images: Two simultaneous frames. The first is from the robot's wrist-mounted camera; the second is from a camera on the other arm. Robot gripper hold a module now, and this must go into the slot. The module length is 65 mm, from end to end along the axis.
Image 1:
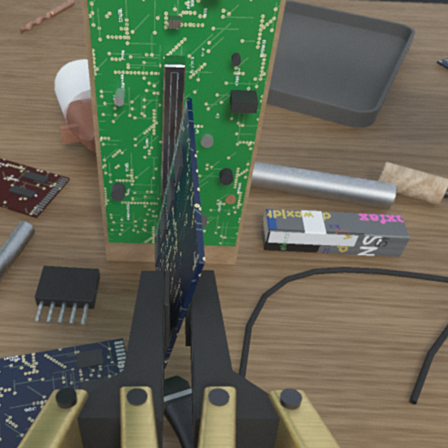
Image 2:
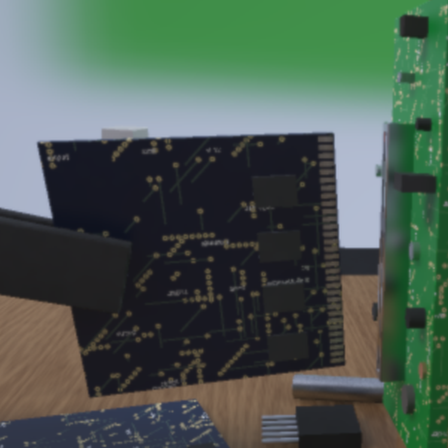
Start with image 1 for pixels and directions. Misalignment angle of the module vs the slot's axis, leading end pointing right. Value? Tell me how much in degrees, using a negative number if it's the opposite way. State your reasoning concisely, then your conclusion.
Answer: Leading end at (170, 175)
50 mm back along its center line: (175, 289)
If it were straight, that would be at (168, 280)
The difference has a component of 7.0 px right
At about 3.35 px/mm, that's 7.0 / 3.35 = 2.1 mm
Its back end leans asin(2.1 / 50) = 2° that way, so its leading end points left
Answer: -2
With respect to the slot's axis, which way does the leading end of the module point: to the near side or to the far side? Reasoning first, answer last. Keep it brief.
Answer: Leading end at (170, 175)
50 mm back along its center line: (175, 289)
If it were straight, that would be at (168, 280)
The difference has a component of 9.7 px to the far side
At about 2.2 px/mm, that's 9.7 / 2.2 = 4.4 mm
Its back end leans asin(4.4 / 50) = 5° that way, so its leading end points to the near side
Answer: near side
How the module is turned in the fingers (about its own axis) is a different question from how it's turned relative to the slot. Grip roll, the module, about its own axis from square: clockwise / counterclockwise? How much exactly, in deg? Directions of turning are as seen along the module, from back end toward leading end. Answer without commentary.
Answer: clockwise, 11°
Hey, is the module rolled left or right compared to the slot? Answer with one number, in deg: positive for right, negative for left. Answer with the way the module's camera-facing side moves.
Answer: 8
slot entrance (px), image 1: (171, 157)
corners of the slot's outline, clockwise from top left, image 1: (171, 75), (177, 76), (171, 220), (166, 220)
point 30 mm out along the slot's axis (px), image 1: (170, 210)
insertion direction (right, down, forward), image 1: [0.03, -0.77, 0.64]
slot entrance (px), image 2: (381, 256)
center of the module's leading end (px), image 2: (339, 255)
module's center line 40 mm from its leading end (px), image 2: (177, 269)
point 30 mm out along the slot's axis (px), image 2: (264, 254)
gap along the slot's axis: 10.9 mm
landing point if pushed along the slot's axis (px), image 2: (381, 256)
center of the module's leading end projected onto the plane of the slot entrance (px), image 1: (171, 157)
